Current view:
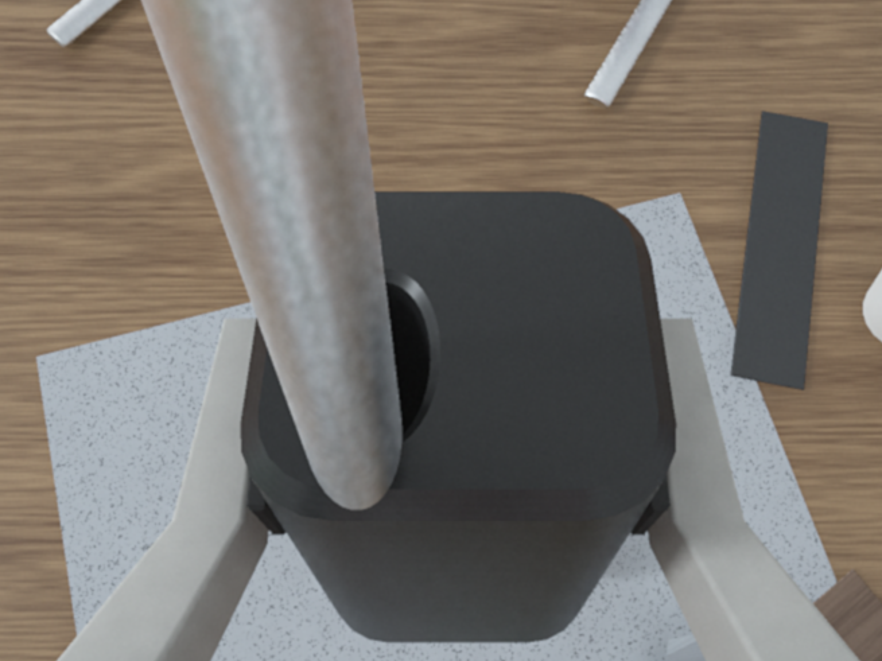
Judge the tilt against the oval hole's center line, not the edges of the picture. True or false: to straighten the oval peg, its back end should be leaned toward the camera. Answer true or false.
true
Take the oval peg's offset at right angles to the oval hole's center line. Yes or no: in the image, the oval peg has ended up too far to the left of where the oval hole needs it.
Yes
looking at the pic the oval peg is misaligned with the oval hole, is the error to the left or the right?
to the left
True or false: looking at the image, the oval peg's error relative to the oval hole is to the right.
False
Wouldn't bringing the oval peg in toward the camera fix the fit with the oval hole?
No
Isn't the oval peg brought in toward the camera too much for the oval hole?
Yes
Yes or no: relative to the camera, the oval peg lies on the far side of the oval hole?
No
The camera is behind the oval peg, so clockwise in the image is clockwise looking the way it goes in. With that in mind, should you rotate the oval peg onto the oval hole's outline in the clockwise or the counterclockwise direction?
Rotate it in the clockwise direction.
